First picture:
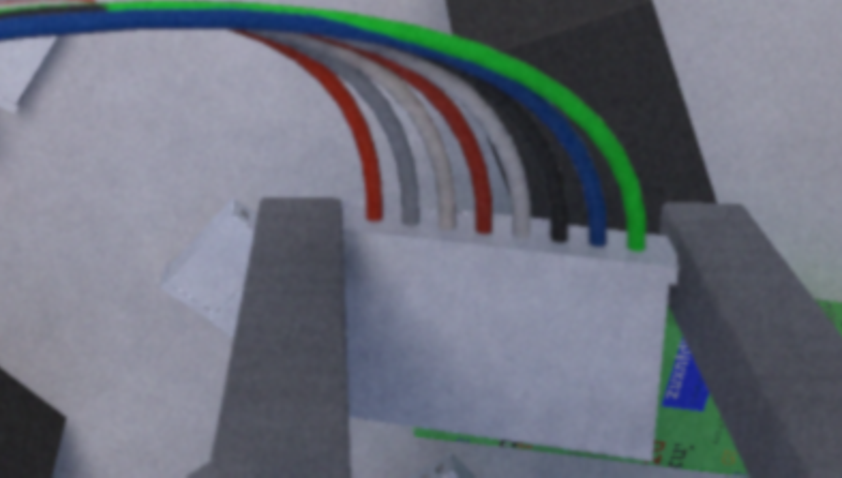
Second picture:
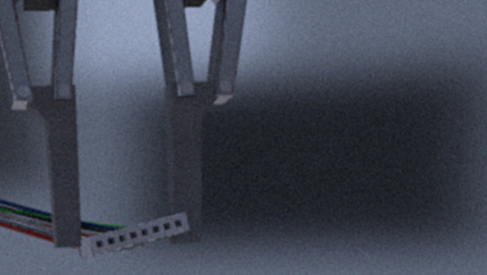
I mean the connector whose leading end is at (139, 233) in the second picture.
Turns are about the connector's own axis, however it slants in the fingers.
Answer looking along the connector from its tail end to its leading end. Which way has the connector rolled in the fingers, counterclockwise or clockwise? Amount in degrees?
Clockwise, 12°
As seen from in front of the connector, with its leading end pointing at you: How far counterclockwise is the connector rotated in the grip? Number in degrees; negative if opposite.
12
